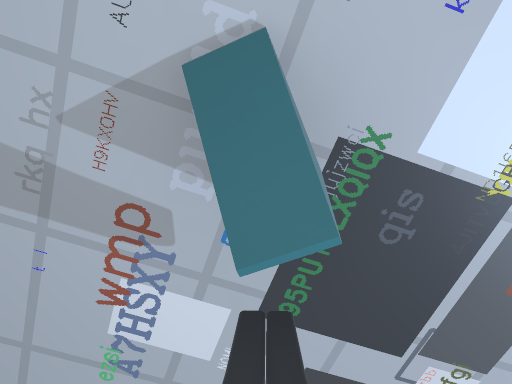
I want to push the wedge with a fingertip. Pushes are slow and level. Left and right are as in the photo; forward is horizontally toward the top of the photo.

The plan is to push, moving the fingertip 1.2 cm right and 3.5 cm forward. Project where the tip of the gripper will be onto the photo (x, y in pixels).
(317, 219)

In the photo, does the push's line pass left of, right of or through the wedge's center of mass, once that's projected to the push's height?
Right of it

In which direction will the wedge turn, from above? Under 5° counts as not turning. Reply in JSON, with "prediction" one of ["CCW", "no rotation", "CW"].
{"prediction": "CCW"}
